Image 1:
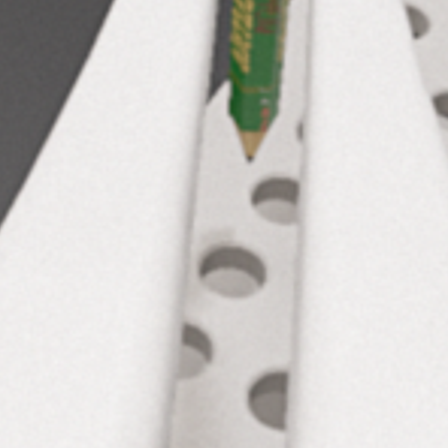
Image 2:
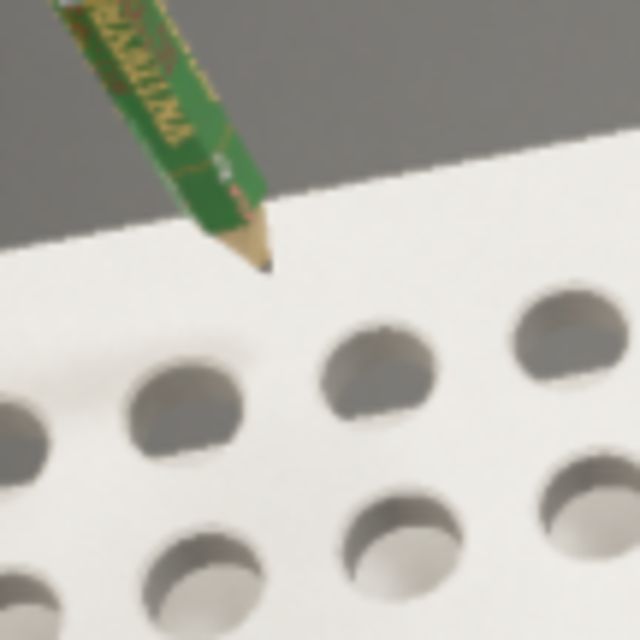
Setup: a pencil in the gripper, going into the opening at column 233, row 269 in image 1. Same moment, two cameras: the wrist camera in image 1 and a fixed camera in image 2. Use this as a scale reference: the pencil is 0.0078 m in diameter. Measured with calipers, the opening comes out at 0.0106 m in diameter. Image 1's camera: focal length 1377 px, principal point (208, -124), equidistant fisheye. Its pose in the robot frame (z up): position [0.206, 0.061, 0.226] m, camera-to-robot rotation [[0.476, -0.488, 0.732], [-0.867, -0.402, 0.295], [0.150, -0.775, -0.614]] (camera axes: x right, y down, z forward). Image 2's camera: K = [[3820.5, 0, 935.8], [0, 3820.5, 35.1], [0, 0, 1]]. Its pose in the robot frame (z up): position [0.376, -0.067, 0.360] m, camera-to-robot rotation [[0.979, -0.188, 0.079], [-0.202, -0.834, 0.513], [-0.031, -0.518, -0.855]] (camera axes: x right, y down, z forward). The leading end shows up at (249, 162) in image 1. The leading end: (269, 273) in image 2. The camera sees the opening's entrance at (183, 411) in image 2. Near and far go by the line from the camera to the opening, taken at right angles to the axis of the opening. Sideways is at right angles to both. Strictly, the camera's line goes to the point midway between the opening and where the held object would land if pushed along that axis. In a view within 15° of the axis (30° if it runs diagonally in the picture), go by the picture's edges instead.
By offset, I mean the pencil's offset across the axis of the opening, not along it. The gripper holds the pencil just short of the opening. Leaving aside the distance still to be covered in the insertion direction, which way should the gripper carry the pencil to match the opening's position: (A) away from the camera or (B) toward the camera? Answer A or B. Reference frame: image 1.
B
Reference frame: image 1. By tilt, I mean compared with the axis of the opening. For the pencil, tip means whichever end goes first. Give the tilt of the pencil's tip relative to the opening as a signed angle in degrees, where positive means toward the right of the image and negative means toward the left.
+2.9°
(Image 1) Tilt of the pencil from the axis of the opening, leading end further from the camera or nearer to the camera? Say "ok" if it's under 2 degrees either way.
Further
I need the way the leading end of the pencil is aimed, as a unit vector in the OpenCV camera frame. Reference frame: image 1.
[-0.02, 0.74, 0.67]
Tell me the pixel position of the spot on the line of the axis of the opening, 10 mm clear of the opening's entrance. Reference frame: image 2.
(160, 355)
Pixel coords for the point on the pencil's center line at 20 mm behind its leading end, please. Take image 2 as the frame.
(196, 152)
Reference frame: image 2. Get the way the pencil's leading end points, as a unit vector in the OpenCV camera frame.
[0.16, 0.56, 0.81]
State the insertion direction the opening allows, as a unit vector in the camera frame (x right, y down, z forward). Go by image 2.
[0.05, 0.58, 0.82]
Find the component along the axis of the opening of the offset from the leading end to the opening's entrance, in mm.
13
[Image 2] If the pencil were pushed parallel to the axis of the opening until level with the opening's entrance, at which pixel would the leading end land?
(296, 347)
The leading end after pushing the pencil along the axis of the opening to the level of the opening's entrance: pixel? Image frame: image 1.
(240, 214)
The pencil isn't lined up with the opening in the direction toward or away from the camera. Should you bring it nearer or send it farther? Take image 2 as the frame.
Nearer
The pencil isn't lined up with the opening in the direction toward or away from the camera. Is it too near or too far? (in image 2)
Too far
